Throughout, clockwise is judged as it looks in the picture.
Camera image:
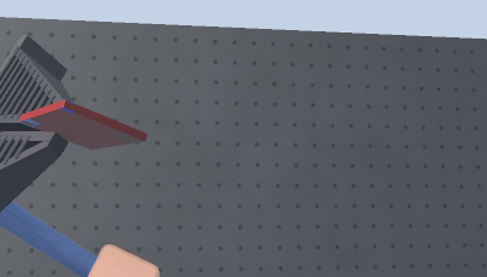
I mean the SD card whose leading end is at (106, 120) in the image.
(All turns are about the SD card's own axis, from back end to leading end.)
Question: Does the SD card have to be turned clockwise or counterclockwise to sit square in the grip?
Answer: Clockwise
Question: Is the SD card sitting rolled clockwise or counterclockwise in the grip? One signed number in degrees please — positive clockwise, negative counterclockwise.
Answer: -16
